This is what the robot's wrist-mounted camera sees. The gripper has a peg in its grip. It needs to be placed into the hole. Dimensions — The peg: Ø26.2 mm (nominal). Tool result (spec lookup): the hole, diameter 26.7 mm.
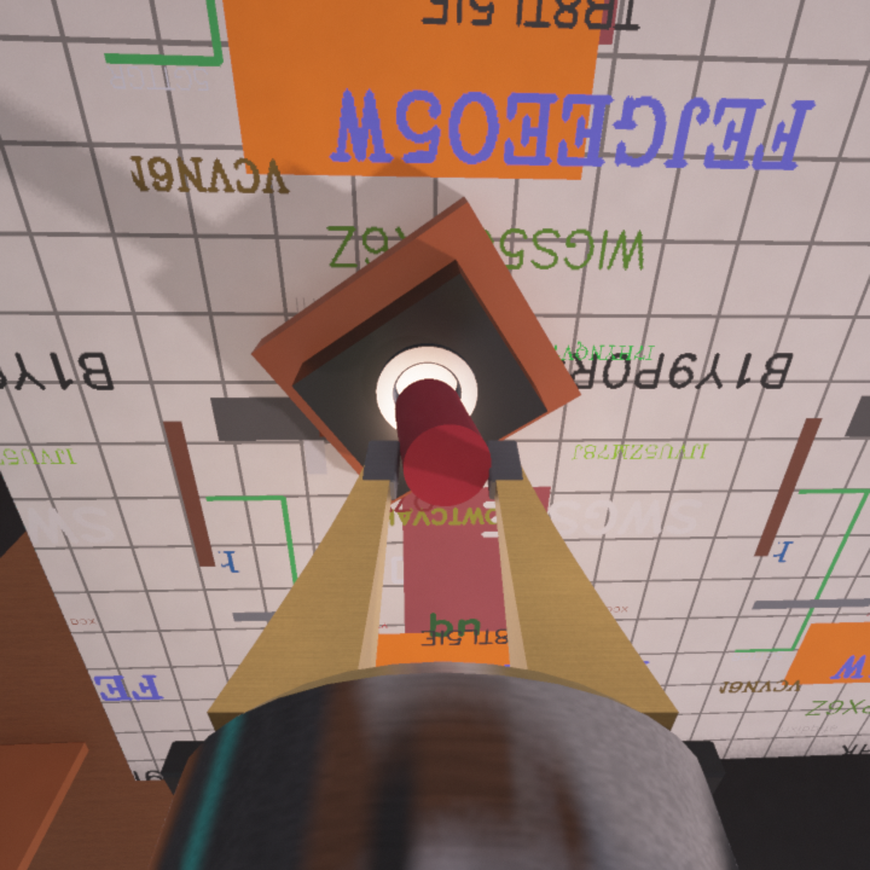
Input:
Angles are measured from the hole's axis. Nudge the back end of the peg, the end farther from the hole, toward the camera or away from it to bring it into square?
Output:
Away from it
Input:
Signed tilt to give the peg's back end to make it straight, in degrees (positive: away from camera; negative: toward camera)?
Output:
+9°
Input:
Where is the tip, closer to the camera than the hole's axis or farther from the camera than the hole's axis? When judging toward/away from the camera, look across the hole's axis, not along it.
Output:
closer
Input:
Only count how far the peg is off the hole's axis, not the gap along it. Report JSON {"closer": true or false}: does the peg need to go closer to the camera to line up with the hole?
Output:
{"closer": false}
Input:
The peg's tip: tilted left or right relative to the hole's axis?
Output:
left
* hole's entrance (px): (427, 394)
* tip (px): (428, 411)
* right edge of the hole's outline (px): (458, 392)
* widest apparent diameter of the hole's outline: 63 px
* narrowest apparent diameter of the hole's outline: 57 px
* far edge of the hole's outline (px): (428, 422)
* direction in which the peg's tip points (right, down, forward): [-0.13, -0.33, 0.93]
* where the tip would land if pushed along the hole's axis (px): (427, 389)
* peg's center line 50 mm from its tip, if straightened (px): (432, 485)
